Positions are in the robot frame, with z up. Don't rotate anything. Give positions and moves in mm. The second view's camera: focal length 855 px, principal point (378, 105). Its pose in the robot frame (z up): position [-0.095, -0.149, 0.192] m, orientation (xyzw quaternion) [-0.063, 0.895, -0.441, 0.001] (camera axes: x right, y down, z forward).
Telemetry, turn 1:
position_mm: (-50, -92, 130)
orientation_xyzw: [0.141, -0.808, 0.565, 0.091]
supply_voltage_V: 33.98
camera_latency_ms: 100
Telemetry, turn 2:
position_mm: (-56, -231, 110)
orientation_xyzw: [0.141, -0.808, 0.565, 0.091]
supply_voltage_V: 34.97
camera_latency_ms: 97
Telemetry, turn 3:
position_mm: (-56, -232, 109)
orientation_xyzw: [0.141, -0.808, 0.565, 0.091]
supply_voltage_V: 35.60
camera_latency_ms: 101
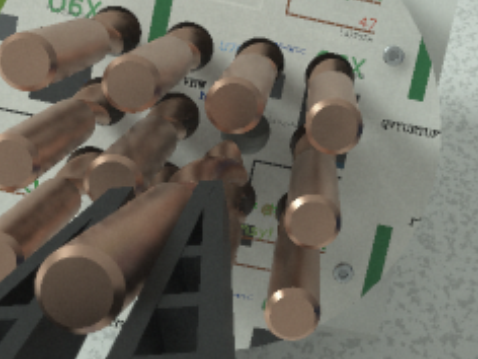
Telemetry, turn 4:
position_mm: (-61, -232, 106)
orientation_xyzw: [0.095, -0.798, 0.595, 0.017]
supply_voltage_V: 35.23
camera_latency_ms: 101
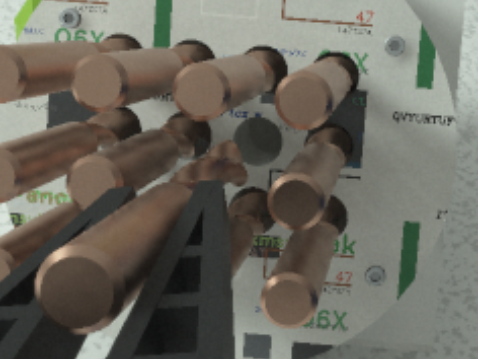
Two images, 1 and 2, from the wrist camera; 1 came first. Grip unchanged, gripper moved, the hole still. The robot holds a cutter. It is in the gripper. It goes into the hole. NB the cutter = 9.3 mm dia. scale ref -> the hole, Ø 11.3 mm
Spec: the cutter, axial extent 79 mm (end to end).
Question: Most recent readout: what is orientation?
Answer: [0.095, -0.798, 0.595, 0.017]
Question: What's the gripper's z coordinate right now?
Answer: 106
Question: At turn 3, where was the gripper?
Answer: (-56, -232, 109)
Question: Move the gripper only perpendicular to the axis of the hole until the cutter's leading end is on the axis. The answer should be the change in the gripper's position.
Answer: (0, 0, 0)
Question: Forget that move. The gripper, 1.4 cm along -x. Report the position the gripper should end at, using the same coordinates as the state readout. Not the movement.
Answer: (-75, -232, 106)
